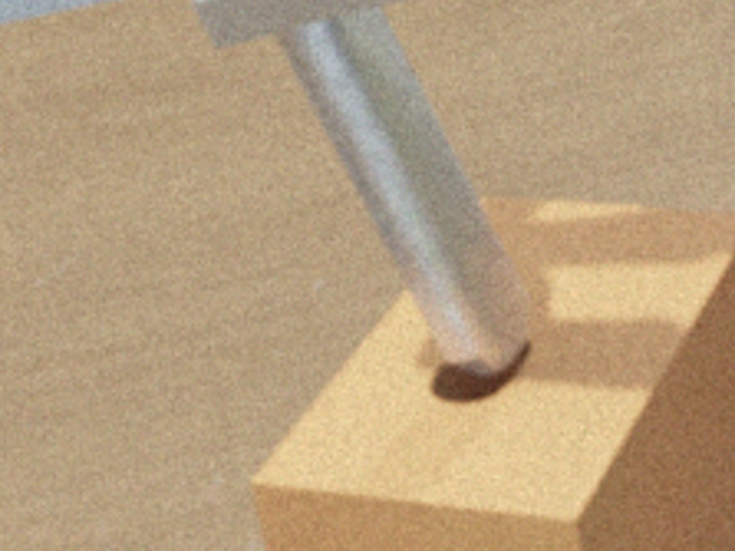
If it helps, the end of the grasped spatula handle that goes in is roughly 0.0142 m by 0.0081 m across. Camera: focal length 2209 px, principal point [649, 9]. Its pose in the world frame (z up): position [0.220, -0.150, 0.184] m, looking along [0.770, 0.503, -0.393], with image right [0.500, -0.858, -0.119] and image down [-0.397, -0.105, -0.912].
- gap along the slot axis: 1 mm
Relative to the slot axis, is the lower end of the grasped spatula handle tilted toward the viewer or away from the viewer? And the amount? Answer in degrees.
7.1° toward
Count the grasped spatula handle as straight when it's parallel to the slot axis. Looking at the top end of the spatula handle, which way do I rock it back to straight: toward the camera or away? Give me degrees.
Toward the camera, 7.1°
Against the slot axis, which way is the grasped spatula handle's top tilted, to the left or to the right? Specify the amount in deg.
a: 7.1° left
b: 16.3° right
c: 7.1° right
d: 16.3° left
d
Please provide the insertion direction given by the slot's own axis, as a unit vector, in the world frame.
[0.00, 0.00, -1.00]
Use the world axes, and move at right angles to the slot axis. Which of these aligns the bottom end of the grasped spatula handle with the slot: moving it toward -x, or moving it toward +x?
-x
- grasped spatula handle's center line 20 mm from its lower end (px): [427, 213]
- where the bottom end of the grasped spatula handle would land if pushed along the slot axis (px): [502, 363]
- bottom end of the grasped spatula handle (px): [501, 354]
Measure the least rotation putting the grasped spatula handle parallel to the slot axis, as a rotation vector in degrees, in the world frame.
[17, 5, 0]
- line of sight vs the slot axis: 58.5°
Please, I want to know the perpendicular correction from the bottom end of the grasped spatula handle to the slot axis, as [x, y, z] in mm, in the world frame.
[-1.5, 2.1, 0.0]
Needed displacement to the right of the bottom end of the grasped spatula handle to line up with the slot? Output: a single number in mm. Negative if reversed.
-3
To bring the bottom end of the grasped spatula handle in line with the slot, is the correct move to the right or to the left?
left
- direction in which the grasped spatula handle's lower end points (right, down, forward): [0.41, 0.87, 0.29]
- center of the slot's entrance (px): [480, 366]
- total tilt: 17.7°
